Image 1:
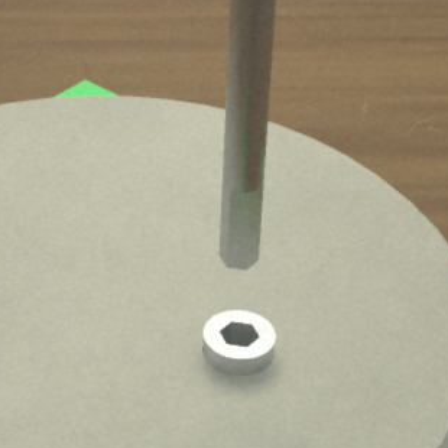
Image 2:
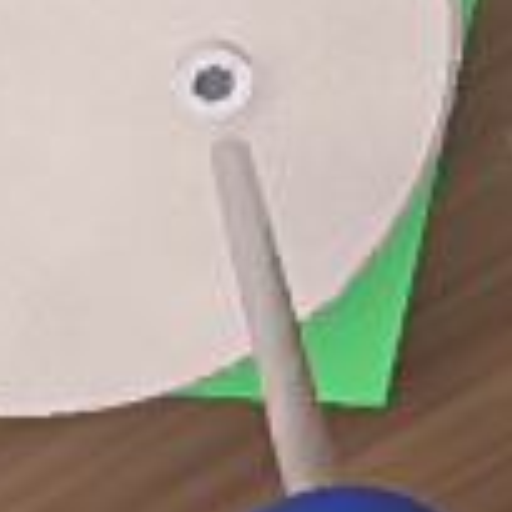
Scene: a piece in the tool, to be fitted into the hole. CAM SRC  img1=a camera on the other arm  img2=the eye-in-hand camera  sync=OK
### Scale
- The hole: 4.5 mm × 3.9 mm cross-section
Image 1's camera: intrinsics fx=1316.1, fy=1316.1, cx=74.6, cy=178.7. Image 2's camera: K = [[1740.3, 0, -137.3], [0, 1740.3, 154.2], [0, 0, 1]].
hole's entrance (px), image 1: (239,334)
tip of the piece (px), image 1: (238,259)
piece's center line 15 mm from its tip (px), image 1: (245,138)
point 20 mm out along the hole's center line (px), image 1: (250,181)
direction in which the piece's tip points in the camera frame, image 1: [0.03, 0.81, 0.59]
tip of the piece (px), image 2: (229,152)
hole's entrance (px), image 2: (213,84)
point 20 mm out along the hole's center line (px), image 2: (240,188)
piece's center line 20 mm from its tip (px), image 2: (260,275)
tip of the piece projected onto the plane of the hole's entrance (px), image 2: (214,96)
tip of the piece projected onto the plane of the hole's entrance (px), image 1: (233,341)
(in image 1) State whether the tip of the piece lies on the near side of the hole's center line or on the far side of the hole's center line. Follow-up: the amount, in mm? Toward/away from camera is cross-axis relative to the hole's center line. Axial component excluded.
1 mm to the near side
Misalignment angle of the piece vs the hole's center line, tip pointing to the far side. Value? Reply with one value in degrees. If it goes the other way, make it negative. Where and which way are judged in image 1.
1
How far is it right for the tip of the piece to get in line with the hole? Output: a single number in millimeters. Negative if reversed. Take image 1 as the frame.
1
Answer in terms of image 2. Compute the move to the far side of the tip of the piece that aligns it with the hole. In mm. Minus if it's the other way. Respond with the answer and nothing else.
-1
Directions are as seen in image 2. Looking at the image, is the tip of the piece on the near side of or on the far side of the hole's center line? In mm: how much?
1 mm to the far side
